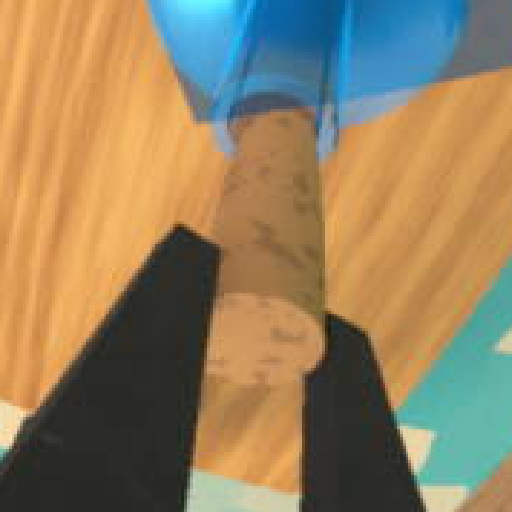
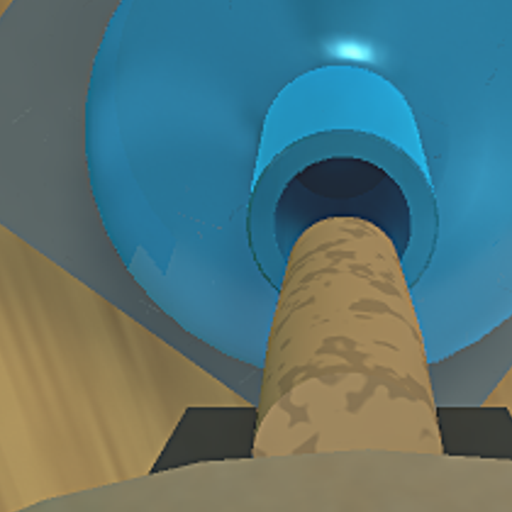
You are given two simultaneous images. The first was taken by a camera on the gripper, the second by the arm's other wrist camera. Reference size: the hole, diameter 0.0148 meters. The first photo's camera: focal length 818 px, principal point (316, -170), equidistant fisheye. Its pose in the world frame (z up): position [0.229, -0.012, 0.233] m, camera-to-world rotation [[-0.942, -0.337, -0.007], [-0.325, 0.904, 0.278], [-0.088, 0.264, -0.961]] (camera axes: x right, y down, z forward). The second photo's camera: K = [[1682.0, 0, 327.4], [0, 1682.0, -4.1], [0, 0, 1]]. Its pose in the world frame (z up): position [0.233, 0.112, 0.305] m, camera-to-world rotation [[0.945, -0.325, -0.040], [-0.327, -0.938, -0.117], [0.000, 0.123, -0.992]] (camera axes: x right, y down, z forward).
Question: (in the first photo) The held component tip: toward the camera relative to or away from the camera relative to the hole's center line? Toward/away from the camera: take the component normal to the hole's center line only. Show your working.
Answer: The first photo: tip at (278, 143), hole at (273, 129)
The second photo: tip at (343, 269), hole at (342, 224)
Let g be the gap along the axis, d the offset away from the first photo's camera, and s the offset to the right in the first photo
s ≈ 1.3 mm
In the first photo it looks 1.9 mm out along the axis: 0.6 g + 0.8 d - 0.01 s = 1.9
In the second photo it looks 4.7 mm out along the axis: 0.26 g - 0.88 d + 0.41 s = 4.7
Solving: g = 6.8 mm, d = -2.7 mm
Answer: toward
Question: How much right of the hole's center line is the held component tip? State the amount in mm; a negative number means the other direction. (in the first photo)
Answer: 1.3
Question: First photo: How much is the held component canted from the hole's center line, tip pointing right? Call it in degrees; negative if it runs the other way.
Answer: -2
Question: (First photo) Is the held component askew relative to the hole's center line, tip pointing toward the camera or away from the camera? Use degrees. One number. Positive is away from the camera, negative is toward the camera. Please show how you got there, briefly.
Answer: Tip at (278, 143)
30 mm back along its center line: (261, 277)
If it were straight, that would be at (247, 288)
The difference has a component of 13.4 px toward the camera
At about 5.38 px/mm, that's 13.4 / 5.38 = 2.5 mm
Its back end leans asin(2.5 / 30) = 5° that way, so its tip points away from the camera
Answer: 5
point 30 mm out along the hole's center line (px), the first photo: (242, 262)
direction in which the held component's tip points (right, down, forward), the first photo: [0.03, -0.19, 0.98]
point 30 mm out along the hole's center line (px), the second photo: (345, 310)
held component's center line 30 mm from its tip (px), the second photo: (346, 399)
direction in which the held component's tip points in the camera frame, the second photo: [0.00, -0.22, 0.98]
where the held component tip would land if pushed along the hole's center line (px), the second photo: (343, 251)
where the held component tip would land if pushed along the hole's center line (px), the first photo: (284, 118)
